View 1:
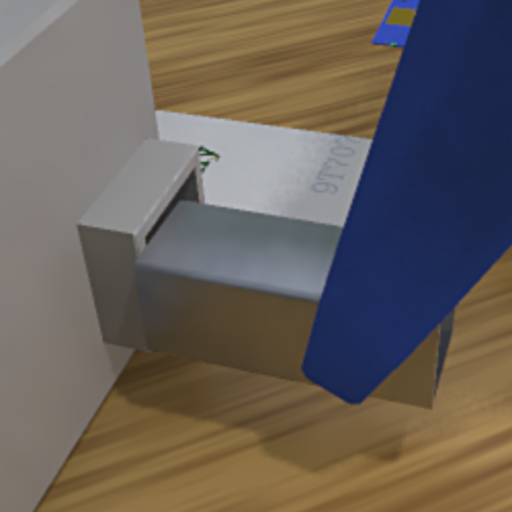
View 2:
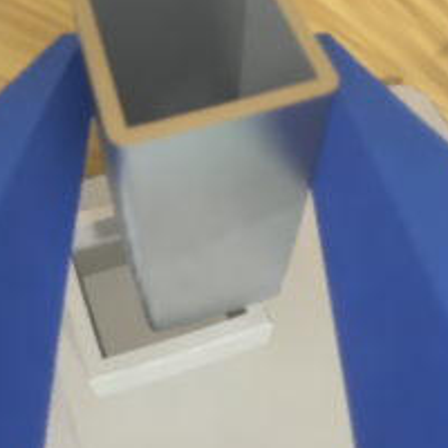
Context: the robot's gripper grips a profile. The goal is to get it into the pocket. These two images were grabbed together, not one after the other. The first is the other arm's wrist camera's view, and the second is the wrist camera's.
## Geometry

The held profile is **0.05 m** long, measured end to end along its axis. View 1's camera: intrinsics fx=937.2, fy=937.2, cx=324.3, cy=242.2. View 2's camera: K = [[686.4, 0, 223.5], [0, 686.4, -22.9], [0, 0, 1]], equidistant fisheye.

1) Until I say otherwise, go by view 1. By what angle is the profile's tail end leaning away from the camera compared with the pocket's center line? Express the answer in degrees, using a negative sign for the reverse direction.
0.0
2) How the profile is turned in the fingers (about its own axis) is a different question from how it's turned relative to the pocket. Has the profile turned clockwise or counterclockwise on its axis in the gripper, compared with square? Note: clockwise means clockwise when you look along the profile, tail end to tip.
Counterclockwise
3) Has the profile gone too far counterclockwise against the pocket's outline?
No
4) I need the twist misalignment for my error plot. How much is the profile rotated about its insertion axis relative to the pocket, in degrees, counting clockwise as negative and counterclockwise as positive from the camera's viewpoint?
-2.0°
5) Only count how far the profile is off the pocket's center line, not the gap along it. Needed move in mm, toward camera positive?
-5.0 mm
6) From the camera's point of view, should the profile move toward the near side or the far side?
Toward the far side.
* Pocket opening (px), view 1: (178, 248)
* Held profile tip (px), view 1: (165, 274)
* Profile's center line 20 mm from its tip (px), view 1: (274, 294)
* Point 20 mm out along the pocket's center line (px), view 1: (283, 267)
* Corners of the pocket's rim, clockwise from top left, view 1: (195, 166), (206, 258), (160, 332), (144, 237)
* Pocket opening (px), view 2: (151, 272)
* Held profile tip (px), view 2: (196, 255)
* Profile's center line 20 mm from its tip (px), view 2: (196, 191)
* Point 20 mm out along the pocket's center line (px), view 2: (142, 212)
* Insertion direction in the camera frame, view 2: [-0.03, 0.72, 0.69]
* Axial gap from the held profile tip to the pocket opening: 0.7 mm
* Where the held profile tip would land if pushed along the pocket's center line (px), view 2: (196, 256)
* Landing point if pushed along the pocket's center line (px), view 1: (162, 274)
